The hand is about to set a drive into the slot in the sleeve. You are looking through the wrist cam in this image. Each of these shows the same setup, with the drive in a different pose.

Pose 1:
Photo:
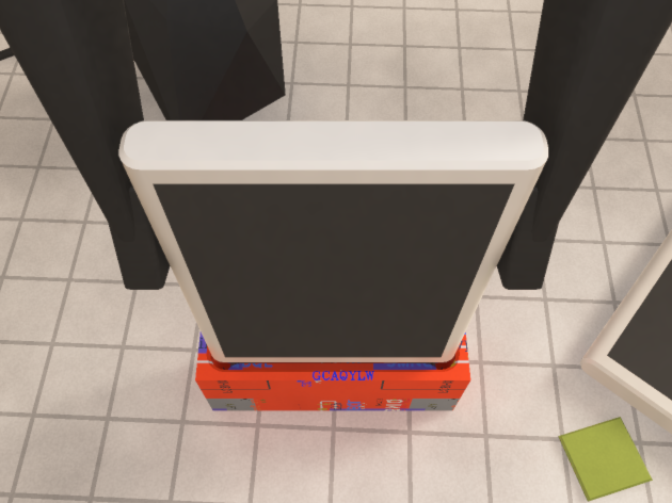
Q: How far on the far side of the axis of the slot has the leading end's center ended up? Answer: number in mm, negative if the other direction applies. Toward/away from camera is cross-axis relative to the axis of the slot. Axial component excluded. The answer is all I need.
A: 0.0
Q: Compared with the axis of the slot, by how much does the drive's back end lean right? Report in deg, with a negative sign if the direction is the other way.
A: 0
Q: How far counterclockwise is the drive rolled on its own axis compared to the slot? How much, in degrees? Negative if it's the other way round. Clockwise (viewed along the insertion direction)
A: 0
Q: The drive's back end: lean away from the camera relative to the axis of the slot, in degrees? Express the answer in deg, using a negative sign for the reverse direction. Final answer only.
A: 0
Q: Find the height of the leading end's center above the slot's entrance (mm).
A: 2.5 mm

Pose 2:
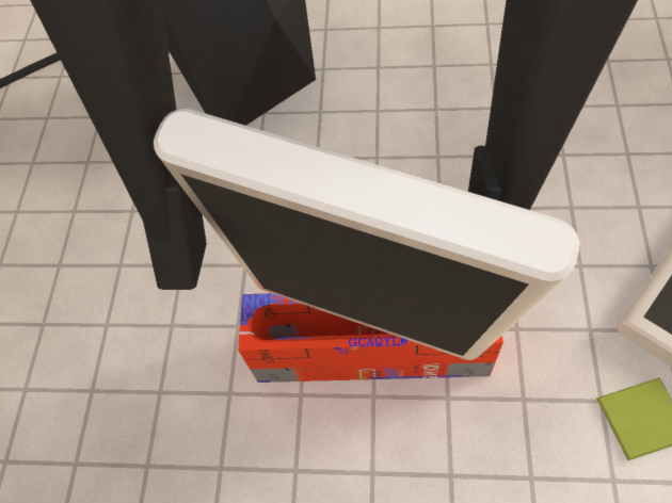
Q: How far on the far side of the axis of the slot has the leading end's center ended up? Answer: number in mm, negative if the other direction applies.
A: +0.2
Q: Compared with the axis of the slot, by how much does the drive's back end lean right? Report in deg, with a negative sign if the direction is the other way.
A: 0
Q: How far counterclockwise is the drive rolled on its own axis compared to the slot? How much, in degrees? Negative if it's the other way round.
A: -21
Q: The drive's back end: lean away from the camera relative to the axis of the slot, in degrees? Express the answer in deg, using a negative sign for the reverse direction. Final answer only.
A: -12
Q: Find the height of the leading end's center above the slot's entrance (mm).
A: 6.4 mm

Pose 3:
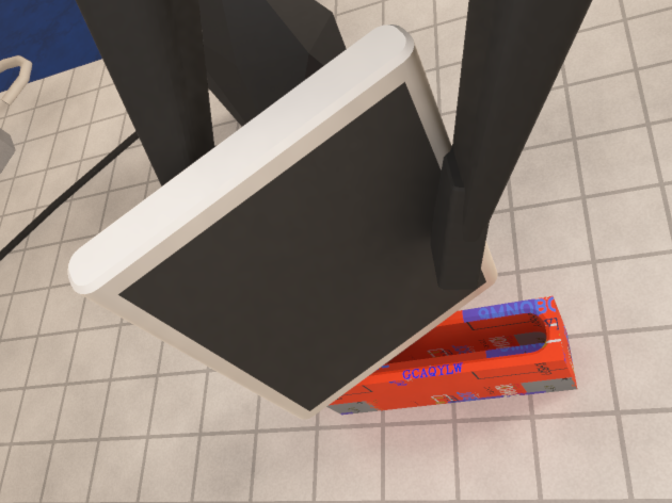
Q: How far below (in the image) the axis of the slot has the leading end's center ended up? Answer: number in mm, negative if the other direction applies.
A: +0.1
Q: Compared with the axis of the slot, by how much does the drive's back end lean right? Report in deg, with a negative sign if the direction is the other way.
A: +4
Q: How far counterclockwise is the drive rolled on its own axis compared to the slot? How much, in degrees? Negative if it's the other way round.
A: +31
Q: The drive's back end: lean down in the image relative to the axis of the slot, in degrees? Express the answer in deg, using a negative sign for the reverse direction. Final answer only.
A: -1
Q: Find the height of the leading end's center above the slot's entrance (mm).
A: 9.9 mm

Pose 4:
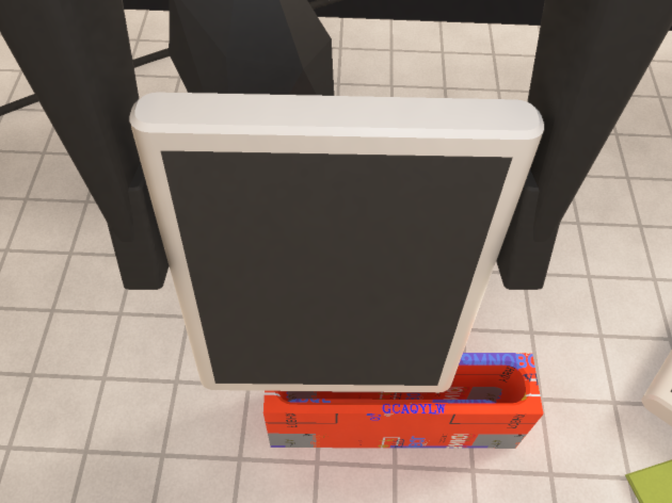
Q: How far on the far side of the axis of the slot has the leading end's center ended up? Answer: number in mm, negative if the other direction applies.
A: -3.6
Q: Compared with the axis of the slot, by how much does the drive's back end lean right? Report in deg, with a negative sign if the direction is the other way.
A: 0
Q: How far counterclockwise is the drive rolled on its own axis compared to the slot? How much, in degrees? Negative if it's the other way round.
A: 0
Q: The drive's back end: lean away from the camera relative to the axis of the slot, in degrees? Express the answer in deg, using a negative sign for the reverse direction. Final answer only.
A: +5
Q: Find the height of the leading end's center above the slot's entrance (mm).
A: 4.6 mm

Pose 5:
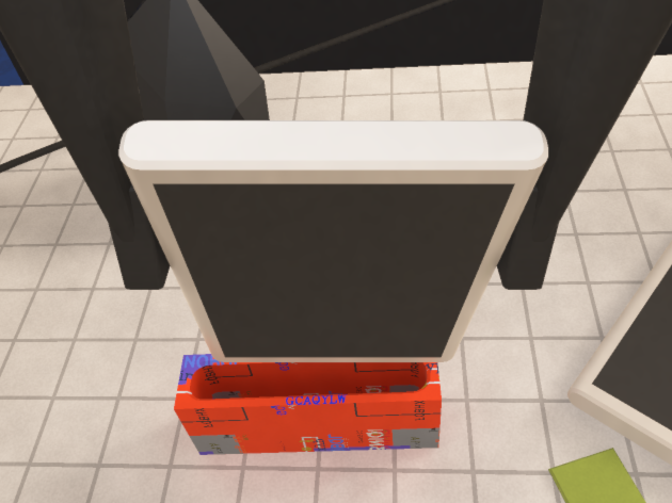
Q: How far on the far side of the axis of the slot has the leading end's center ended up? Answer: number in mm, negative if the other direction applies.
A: +0.9
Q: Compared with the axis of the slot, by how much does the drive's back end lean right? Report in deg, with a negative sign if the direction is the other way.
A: +3
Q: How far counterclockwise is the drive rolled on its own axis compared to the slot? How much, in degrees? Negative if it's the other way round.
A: 0
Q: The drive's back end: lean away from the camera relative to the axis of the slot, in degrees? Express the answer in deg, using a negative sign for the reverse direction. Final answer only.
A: -13
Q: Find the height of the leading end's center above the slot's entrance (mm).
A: 11.5 mm

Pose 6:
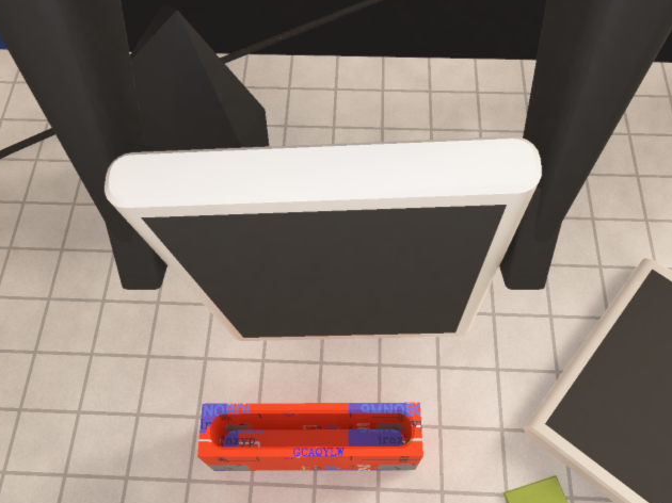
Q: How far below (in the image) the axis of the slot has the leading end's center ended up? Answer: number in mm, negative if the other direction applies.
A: -19.1
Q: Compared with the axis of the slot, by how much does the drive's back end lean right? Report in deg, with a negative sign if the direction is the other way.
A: -3
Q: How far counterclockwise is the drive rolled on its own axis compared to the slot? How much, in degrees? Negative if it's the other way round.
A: 0
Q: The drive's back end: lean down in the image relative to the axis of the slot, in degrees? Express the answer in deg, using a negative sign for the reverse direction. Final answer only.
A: +5
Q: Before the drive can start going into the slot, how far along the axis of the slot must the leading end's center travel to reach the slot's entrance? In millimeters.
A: Can't tell exactly when looking along the axis: roughly 51 to 76 mm. A look from the side would settle it.

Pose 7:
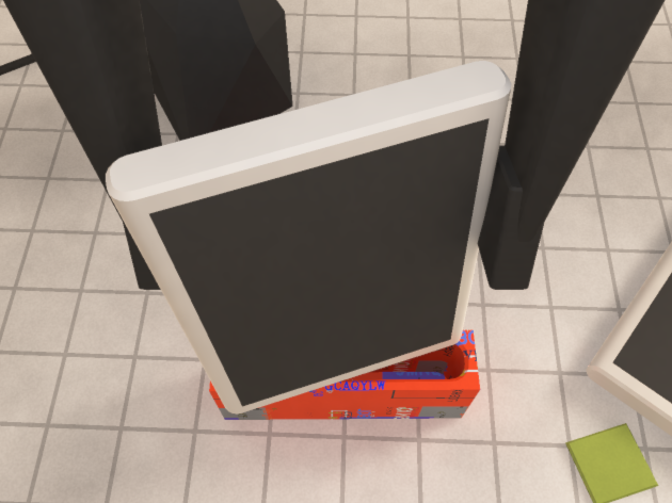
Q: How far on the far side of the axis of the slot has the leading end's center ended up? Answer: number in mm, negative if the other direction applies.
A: -3.7
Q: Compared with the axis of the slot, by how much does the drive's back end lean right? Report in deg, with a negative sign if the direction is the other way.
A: -4
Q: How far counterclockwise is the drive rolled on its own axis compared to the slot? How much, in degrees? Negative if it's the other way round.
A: +17
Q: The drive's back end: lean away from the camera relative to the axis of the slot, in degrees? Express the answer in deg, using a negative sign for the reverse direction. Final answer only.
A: +5
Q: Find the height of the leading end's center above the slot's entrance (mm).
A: 7.1 mm

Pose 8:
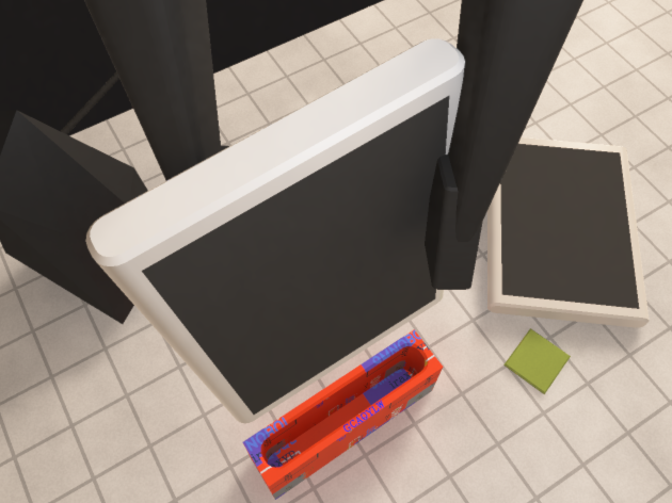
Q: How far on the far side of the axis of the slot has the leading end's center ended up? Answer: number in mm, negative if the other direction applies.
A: -1.8
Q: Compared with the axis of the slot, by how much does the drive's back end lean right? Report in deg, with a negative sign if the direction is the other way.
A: -6
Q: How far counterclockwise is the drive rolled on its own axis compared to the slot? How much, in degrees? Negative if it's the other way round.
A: -2
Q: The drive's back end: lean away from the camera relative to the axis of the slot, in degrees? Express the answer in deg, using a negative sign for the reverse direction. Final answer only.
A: 0
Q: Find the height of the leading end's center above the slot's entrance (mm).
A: 64.3 mm
